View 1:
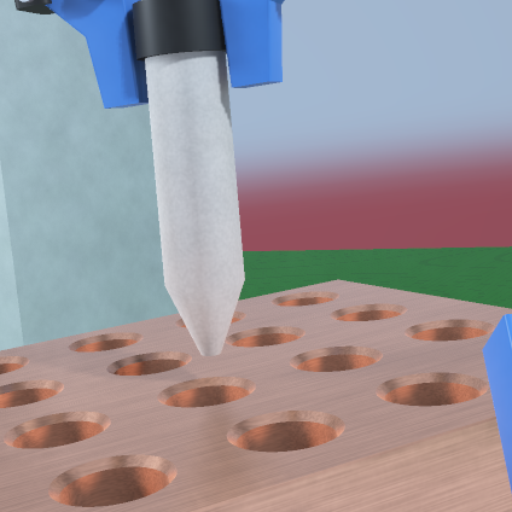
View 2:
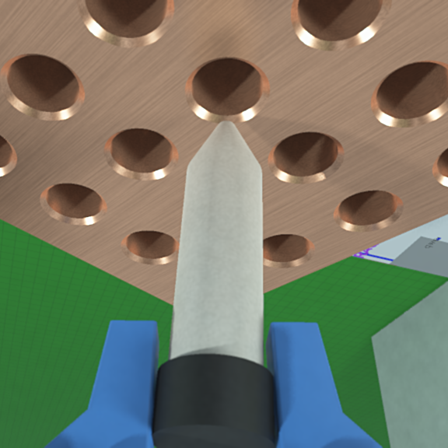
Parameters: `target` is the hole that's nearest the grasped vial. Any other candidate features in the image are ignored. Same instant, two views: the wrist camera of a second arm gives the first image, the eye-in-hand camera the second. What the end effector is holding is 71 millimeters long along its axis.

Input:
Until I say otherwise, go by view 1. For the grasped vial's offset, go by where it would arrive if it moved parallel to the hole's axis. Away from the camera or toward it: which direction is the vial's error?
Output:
Away from the camera.
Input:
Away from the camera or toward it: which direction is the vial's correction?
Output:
Toward the camera.
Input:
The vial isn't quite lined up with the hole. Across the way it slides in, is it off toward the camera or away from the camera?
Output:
away
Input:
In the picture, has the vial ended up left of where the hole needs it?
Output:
No
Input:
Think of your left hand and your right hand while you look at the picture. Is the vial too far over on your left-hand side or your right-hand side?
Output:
It's too far over on the right-hand side.
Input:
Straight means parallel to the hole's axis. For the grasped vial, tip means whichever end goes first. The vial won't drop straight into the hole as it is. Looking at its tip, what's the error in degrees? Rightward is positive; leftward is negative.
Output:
-2°
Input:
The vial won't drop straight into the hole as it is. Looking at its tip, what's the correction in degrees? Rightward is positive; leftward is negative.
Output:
+2°
